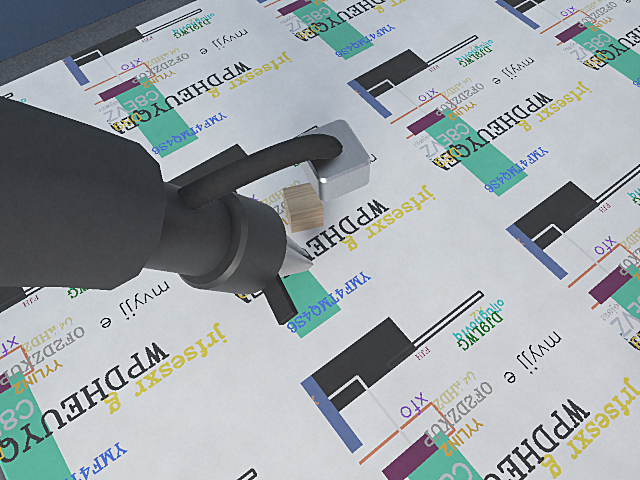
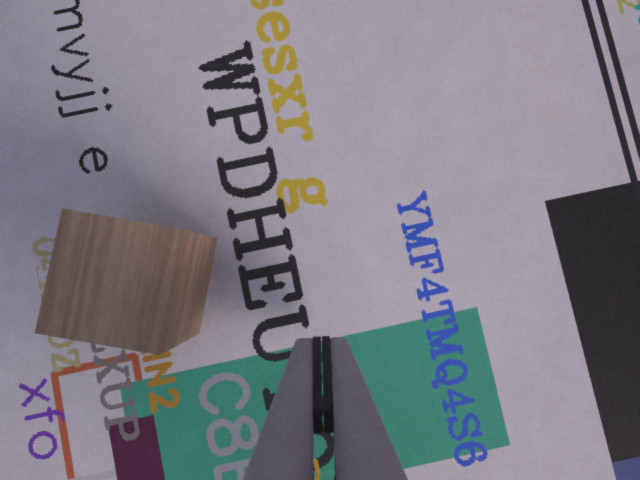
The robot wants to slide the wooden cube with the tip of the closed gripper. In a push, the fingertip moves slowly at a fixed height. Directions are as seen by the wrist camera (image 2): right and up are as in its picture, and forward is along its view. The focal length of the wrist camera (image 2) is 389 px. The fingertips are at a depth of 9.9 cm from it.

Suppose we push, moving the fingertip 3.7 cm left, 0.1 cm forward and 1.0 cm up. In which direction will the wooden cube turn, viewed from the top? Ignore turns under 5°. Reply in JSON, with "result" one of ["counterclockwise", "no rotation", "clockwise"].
{"result": "clockwise"}
